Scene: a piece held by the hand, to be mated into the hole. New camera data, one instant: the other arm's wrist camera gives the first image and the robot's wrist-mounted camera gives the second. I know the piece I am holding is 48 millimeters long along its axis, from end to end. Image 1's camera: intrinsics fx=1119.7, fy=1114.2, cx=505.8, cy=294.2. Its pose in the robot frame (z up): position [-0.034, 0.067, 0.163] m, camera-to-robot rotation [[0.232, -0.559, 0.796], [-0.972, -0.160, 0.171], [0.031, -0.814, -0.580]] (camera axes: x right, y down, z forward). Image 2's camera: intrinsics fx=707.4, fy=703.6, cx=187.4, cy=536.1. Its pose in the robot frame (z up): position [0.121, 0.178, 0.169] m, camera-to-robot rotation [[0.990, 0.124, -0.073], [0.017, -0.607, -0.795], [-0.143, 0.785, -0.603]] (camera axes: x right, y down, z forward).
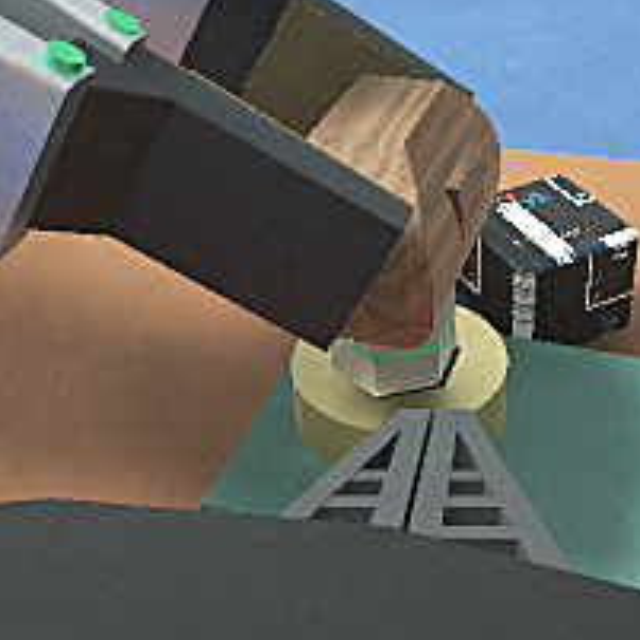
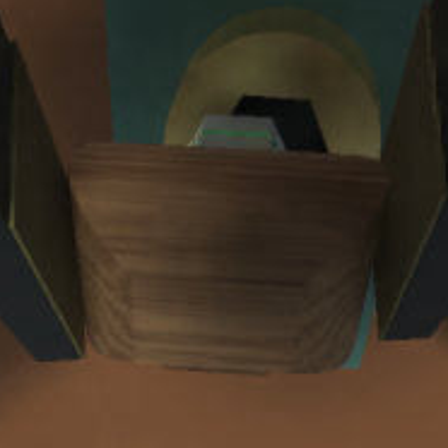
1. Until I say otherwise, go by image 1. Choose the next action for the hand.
Swing the piece's tail end 3 degrees to the near side, pivoting on its tip. Shift the piece 0.9 mm right and 5.7 mm to the far side. Then guide it straight in.
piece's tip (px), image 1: [395, 359]
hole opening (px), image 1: [400, 358]
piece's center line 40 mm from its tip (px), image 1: [384, 153]
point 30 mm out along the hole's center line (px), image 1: [395, 217]
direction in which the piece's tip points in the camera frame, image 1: [-0.01, 0.84, 0.55]
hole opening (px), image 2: [269, 157]
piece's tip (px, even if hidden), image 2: [235, 171]
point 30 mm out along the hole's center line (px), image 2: [255, 245]
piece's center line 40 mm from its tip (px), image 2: [218, 294]
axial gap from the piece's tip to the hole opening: 4.3 mm
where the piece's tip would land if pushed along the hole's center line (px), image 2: [238, 160]
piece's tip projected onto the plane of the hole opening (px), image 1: [395, 378]
